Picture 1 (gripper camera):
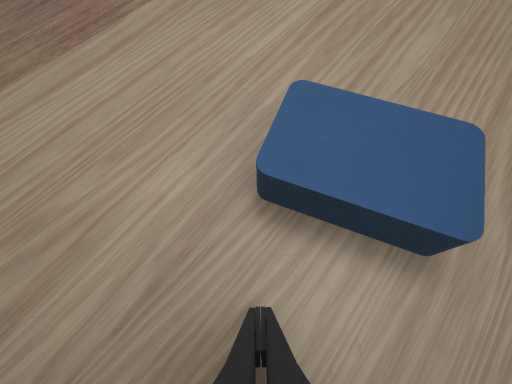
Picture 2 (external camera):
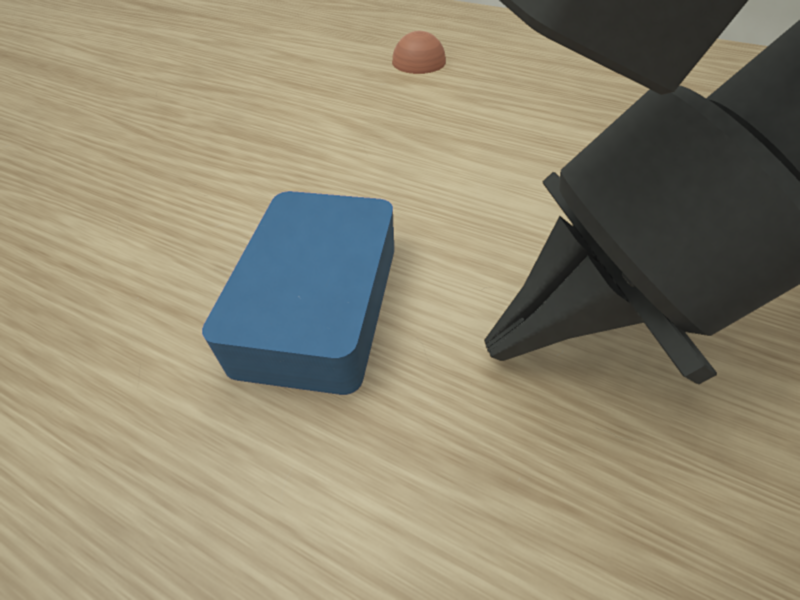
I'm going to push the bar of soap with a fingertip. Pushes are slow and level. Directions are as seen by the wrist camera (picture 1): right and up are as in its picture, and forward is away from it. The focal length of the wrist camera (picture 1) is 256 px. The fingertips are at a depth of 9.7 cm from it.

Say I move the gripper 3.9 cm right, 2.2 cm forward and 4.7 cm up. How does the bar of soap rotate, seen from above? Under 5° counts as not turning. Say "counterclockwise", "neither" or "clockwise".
neither

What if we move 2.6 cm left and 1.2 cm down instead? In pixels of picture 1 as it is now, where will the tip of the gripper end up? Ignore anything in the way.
(191, 345)

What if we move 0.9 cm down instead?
(260, 338)
